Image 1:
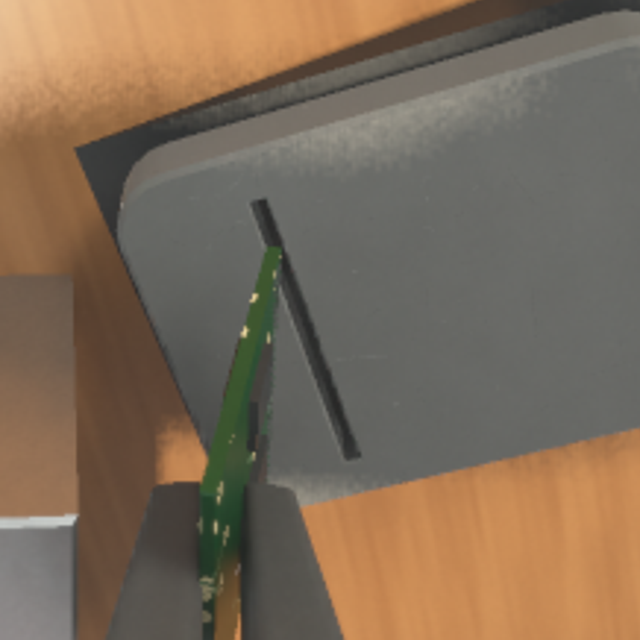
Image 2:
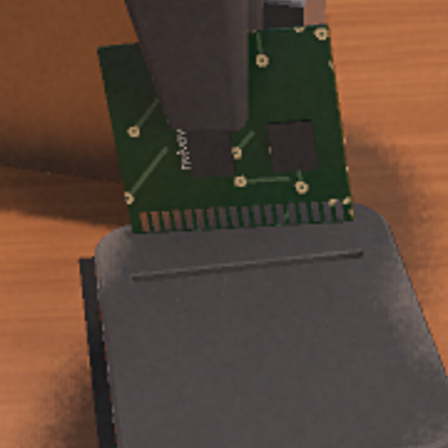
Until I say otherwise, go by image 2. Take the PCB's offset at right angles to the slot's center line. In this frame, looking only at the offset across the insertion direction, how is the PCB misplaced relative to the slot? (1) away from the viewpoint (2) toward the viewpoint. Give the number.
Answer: 1

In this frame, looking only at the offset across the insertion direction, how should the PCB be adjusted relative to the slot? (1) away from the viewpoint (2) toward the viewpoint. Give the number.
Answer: 2

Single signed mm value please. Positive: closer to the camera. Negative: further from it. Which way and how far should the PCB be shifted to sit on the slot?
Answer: 5

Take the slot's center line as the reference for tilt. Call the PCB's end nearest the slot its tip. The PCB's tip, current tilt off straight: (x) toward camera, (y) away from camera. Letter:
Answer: x

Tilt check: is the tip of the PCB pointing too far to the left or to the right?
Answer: right

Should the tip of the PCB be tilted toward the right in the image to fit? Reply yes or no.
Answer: no

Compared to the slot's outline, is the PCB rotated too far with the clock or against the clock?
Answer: with

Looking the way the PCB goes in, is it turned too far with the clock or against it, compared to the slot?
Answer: With it

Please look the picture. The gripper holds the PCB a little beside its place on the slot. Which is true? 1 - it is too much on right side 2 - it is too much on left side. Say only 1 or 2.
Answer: 2

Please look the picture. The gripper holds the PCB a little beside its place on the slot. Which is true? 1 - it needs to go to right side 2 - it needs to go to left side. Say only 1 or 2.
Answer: 1

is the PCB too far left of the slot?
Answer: yes
